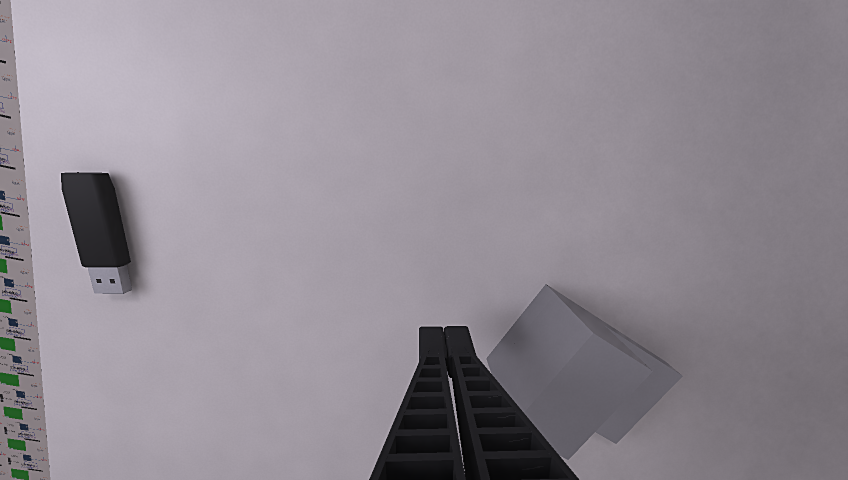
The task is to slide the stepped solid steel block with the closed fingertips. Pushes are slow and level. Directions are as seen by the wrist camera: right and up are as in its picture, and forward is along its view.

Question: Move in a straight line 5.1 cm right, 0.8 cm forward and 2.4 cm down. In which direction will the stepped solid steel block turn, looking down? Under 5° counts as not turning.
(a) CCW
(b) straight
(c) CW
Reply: a
